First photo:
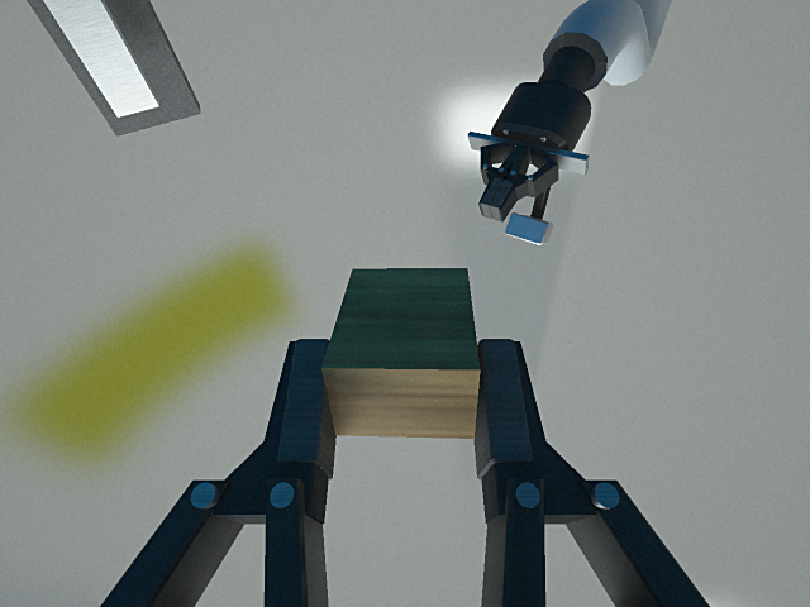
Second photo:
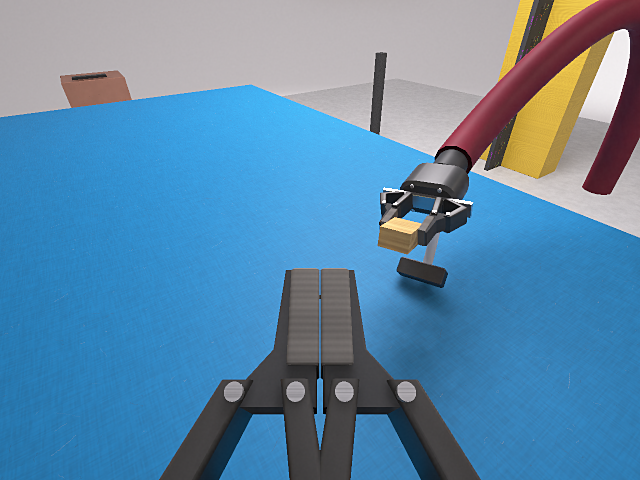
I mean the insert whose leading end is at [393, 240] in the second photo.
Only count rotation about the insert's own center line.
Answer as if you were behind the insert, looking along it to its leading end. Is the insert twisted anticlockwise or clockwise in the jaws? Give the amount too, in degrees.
Anticlockwise, 2°

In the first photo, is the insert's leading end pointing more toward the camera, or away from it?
Away

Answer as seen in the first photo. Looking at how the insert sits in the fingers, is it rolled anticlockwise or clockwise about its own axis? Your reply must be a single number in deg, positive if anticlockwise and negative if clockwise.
+2
